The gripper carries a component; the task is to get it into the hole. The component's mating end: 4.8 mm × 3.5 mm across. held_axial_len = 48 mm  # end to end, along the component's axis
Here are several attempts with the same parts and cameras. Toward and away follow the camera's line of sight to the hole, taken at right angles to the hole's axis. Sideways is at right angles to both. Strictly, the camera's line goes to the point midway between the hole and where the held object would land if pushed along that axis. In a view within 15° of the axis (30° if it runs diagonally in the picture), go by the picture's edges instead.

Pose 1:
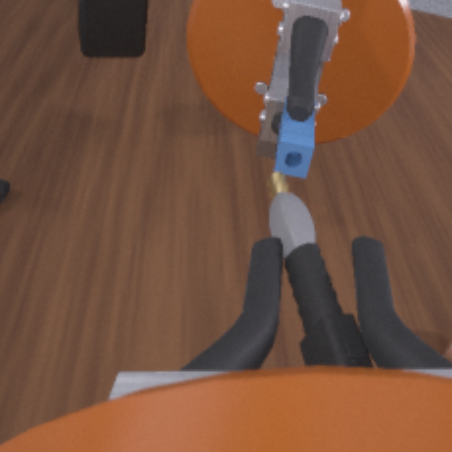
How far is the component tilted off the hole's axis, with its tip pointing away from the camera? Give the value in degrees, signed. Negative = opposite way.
-9
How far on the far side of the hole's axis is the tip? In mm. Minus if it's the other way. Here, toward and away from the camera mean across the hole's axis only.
-1.0
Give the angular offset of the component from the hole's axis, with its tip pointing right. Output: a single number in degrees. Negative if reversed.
-19
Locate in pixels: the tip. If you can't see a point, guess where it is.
[275, 178]

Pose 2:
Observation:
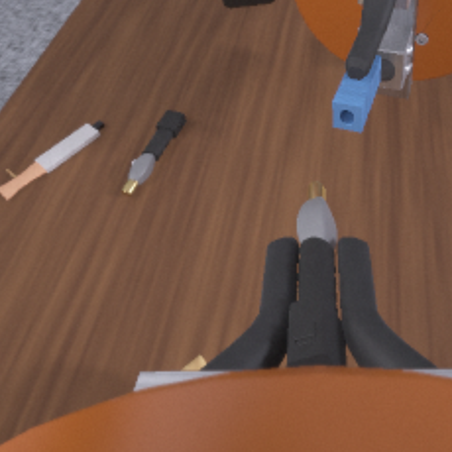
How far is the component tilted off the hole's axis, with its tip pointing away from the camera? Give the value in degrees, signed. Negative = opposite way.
20
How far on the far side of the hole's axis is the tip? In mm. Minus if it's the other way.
-1.1
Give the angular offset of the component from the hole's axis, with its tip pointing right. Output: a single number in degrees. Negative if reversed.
-13
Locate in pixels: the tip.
[316, 189]

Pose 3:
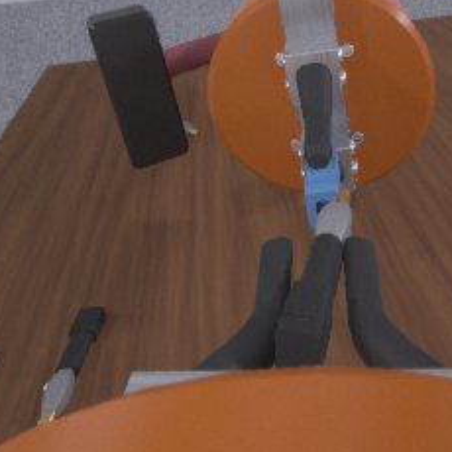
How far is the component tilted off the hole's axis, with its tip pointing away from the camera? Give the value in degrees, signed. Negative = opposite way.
4
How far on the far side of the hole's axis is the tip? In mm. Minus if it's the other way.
-4.1
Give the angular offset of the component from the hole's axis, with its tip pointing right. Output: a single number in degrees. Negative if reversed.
11
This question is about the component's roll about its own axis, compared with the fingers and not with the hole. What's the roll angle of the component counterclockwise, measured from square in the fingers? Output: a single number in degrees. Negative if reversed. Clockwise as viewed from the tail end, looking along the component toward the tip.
0
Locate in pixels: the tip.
[343, 196]

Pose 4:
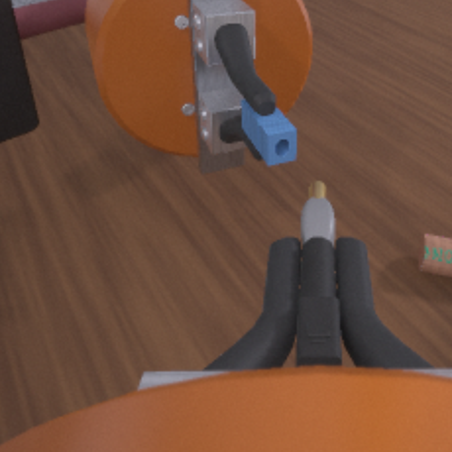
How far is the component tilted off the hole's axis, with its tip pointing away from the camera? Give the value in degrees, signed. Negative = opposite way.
13
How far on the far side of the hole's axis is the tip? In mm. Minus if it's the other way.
-1.0
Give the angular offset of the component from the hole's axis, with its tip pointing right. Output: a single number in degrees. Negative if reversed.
21
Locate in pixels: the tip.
[317, 189]

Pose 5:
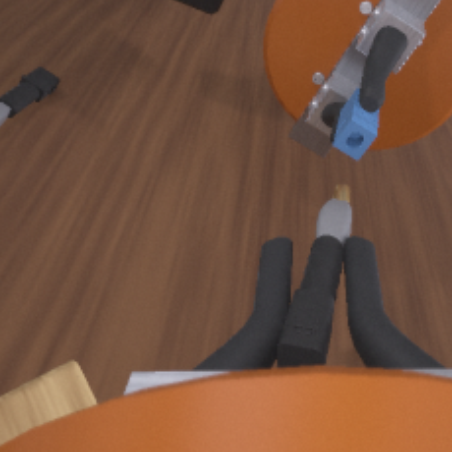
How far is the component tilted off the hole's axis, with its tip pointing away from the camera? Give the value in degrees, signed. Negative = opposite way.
-1
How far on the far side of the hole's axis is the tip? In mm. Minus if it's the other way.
2.3
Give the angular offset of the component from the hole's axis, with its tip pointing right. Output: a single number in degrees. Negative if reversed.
3
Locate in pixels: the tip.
[342, 192]
